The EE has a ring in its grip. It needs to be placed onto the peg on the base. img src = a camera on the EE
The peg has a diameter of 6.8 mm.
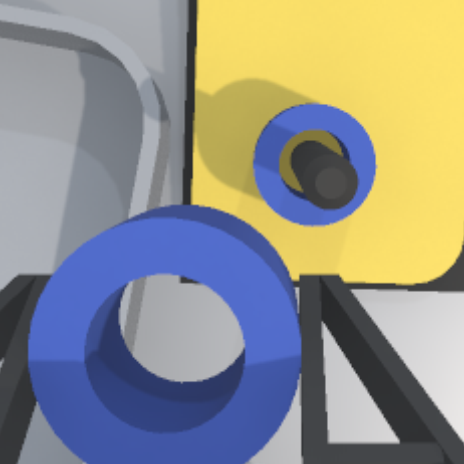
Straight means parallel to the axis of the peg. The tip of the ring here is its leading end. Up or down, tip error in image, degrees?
Down 2°
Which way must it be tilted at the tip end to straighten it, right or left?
left
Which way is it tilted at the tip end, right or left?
right
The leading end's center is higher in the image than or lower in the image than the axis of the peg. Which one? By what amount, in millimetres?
lower, 8 mm
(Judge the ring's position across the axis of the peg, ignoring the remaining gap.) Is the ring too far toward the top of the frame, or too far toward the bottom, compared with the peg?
Too far toward the bottom
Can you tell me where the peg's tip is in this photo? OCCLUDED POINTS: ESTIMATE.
(331, 183)
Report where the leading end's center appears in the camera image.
(185, 316)
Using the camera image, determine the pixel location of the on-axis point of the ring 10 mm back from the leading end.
(171, 342)
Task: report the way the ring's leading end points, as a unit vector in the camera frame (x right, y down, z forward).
[0.00, -0.05, 1.00]
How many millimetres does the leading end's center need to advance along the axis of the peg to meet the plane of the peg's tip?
Can't tell exactly from nearly end-on: roughly 23 to 35 mm. A look from the side would help.
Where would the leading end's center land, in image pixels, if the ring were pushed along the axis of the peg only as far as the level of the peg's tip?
(207, 252)
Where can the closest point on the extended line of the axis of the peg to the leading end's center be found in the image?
(362, 218)
